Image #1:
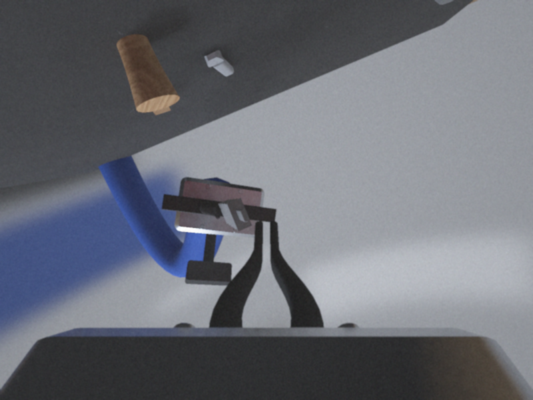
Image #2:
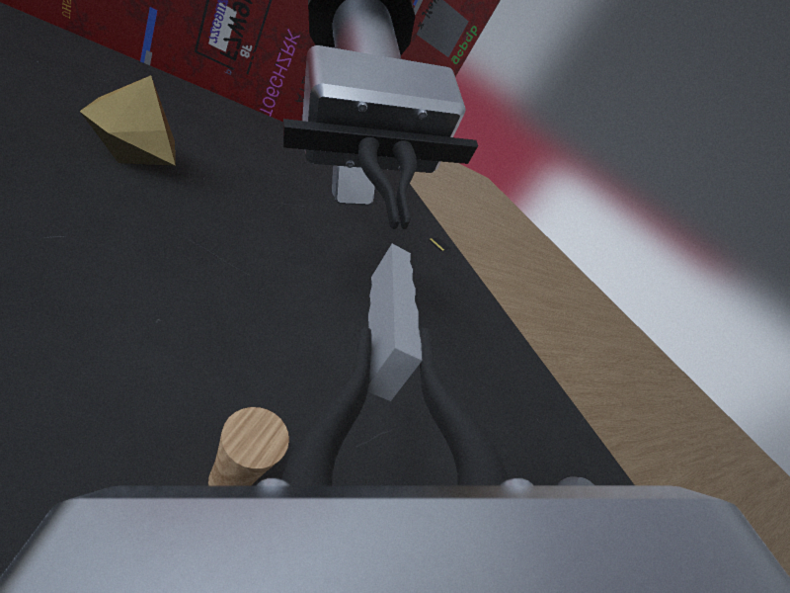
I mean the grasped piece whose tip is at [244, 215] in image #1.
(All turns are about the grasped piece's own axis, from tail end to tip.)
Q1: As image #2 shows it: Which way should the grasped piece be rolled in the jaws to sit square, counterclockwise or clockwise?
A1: Counterclockwise
